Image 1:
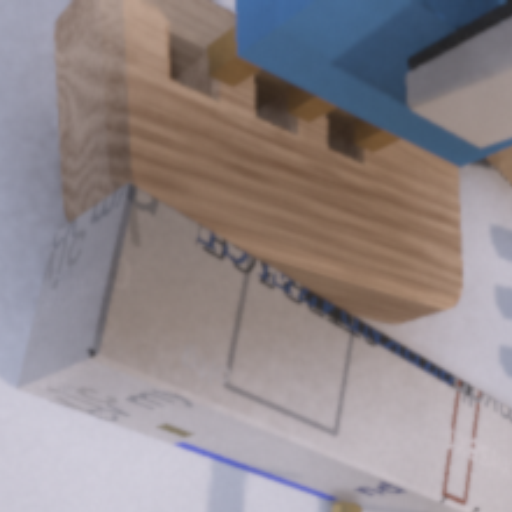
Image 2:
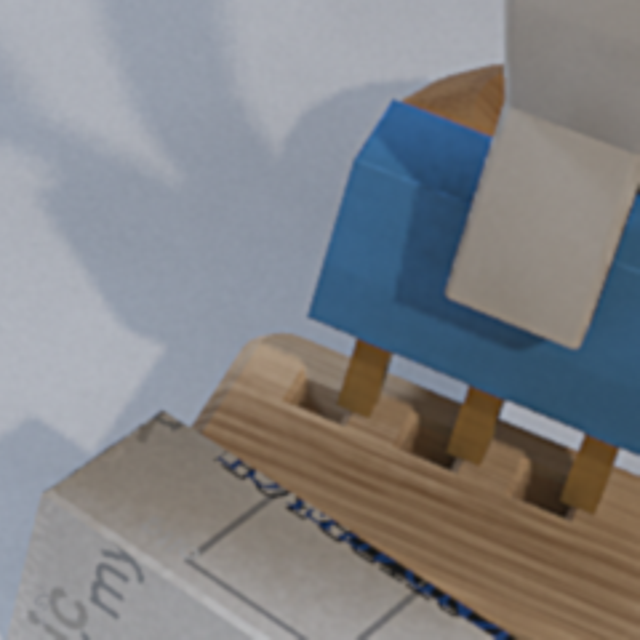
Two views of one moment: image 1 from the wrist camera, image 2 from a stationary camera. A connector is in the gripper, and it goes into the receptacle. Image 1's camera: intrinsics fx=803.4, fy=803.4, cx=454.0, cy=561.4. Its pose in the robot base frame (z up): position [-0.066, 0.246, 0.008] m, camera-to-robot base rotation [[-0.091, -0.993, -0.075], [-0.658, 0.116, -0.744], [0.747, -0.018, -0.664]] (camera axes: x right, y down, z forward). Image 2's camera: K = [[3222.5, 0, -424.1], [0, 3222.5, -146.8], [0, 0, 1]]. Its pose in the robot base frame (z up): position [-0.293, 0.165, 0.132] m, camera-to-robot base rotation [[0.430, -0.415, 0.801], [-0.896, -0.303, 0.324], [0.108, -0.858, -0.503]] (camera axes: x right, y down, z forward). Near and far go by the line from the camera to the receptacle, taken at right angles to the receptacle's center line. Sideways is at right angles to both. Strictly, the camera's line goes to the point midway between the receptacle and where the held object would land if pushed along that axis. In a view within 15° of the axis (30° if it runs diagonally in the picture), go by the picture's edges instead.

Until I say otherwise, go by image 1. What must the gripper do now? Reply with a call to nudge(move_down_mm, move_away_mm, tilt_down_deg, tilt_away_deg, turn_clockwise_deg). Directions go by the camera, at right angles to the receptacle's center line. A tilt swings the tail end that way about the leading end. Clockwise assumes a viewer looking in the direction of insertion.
nudge(-1.8, -3.0, -1, 0, 0)

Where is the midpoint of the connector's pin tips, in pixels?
[298, 104]

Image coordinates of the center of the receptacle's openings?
[275, 100]

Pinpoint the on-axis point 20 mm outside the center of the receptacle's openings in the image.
[379, 31]

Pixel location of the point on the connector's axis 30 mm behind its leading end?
[468, 3]

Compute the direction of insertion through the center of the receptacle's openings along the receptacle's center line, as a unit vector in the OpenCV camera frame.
[-0.75, 0.02, 0.66]

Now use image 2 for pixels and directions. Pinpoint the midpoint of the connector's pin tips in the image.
[467, 449]

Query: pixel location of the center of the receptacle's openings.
[433, 442]

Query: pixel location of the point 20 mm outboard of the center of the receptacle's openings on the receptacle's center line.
[481, 290]

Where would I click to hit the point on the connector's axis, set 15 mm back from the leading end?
[505, 338]

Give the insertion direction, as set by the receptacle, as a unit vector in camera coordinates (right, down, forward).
[-0.11, 0.86, 0.50]

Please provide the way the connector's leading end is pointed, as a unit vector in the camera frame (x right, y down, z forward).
[-0.11, 0.85, 0.52]

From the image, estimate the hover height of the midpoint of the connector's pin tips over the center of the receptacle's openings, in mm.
0.4 mm

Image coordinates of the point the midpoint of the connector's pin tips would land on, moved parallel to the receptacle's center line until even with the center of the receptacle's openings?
[467, 452]

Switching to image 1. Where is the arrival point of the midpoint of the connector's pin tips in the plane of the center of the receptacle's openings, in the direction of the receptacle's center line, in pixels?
[296, 105]

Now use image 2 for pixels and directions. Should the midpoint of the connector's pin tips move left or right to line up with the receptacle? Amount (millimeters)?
left, 3.5 mm

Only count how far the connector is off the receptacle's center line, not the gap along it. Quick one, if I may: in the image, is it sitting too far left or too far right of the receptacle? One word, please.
right
